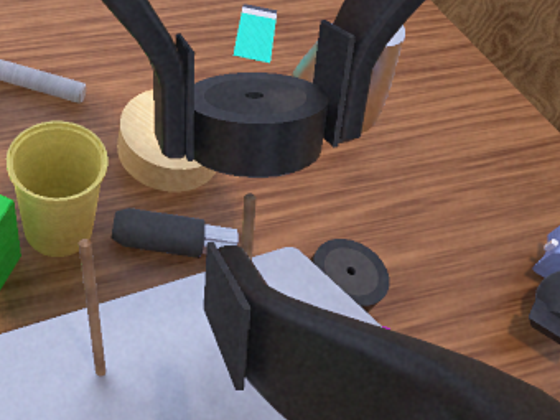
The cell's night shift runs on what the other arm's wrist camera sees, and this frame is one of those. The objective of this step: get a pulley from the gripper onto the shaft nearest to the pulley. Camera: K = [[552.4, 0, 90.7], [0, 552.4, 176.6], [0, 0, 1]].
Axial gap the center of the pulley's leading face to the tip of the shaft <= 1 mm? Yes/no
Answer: no

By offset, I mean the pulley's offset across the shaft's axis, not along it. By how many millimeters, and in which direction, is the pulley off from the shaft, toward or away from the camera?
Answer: 2 mm away from the camera
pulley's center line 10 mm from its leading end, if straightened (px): (252, 109)
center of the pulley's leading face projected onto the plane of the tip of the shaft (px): (247, 189)
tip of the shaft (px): (250, 194)
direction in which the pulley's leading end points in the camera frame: [0.08, 0.87, 0.49]

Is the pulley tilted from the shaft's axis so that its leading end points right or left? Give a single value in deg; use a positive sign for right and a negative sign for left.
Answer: -0.4

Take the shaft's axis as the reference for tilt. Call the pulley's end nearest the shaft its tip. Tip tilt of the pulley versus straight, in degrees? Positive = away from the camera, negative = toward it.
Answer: -1.8°

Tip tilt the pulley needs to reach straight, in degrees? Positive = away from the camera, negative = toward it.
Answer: +1.8°
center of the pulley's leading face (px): (250, 146)
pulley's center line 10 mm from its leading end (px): (253, 108)
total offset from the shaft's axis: 2 mm
